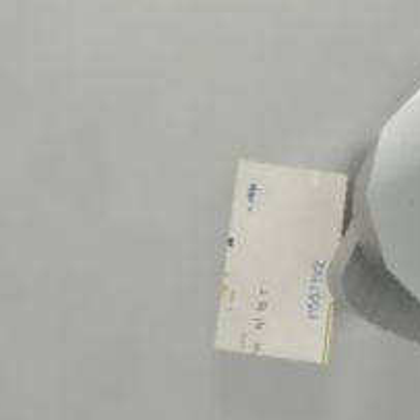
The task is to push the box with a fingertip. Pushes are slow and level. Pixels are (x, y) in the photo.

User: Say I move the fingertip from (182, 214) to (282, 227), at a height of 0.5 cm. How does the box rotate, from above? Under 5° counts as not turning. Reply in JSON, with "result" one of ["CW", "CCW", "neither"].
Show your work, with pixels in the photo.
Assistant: In the photo, it goes mostly right.
The center of mass is at (280, 260).
The push's line passes above the center of mass.
Pushing right, above the center of mass, turns it clockwise.
Answer: {"result": "CW"}
